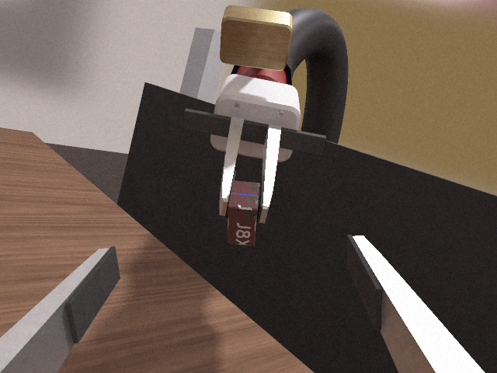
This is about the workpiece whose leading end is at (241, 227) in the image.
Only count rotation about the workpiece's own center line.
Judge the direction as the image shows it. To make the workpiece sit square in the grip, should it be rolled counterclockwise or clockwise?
Clockwise
